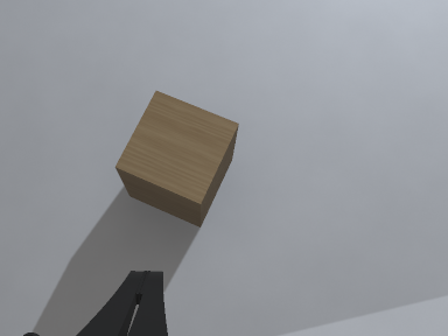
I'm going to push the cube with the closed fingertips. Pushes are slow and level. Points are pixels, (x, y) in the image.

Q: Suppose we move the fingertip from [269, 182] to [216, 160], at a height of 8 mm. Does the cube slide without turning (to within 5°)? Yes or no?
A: No
